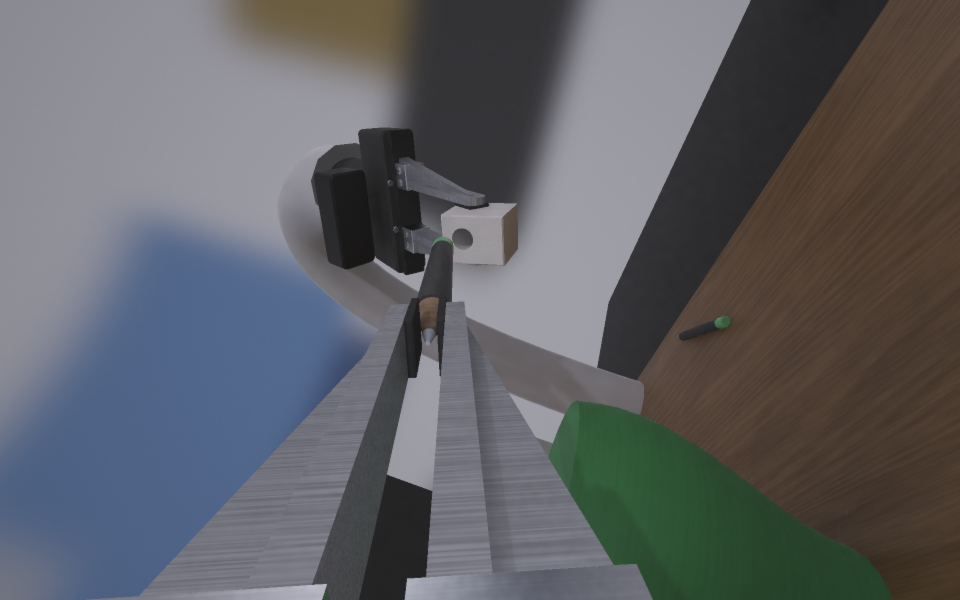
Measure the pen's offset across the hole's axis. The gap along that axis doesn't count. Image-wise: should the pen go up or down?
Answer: Down

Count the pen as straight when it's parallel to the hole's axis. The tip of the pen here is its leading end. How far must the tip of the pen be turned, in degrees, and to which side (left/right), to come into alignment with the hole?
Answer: 20 degrees, right

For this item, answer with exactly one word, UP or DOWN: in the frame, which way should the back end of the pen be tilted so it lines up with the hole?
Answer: DOWN

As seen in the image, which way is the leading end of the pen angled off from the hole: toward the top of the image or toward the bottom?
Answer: bottom

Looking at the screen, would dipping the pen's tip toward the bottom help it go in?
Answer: No
